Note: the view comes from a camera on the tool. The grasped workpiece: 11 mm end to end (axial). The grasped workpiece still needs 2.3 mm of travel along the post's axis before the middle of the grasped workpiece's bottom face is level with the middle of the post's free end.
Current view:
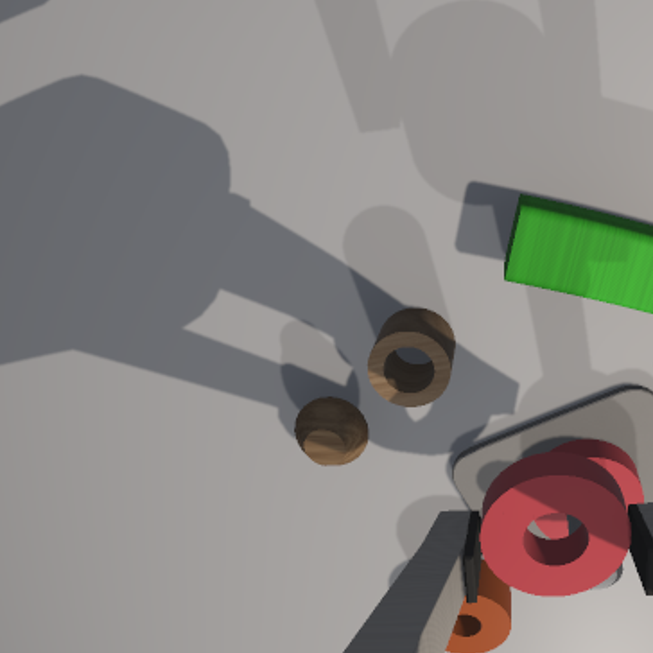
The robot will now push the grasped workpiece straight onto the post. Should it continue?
Not yet. Tilt the grasped workpiece's tail end 3.8° further from the camera, pivoting on its leading end. Move the grasped workpiece 10 mm to the right and 26 mm further from the camera. Then guide it straight on.
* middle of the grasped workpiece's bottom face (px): (553, 514)
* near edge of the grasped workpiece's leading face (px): (544, 452)
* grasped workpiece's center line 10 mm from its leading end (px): (555, 538)
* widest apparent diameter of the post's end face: 36 px
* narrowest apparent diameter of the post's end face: 26 px
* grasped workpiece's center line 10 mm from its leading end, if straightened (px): (555, 540)
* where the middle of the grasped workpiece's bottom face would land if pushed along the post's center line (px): (553, 508)
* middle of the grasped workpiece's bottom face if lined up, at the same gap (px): (599, 582)
